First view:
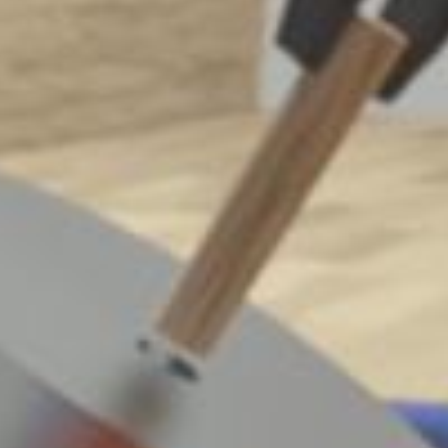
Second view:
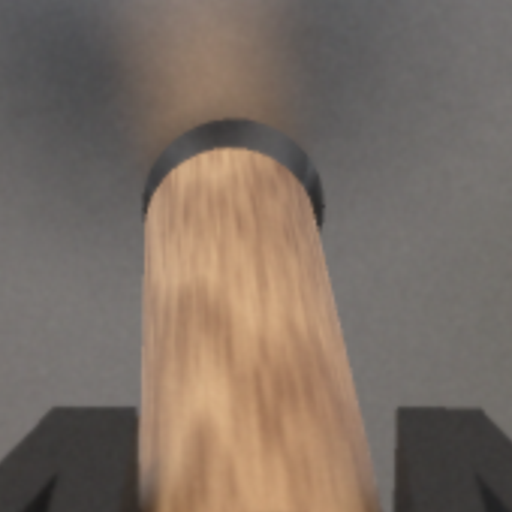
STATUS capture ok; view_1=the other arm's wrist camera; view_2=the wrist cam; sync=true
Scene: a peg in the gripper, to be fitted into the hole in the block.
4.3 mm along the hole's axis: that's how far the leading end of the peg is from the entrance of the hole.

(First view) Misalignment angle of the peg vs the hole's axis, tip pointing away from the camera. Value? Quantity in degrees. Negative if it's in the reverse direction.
0

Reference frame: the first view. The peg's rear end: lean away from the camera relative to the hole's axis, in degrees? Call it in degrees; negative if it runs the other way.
0

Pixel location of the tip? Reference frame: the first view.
x=181, y=338

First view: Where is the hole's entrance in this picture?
x=168, y=360

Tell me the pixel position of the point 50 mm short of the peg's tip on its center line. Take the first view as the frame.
x=356, y=49

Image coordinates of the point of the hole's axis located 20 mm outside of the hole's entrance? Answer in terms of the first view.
x=233, y=253

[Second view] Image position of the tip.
x=230, y=232

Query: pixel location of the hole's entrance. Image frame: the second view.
x=233, y=208

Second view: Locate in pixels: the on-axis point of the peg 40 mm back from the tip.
x=257, y=487

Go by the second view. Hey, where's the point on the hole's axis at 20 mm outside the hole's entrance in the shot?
x=244, y=309

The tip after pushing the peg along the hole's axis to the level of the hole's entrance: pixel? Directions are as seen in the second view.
x=228, y=212

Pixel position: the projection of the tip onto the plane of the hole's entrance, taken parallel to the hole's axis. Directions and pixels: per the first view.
x=167, y=360
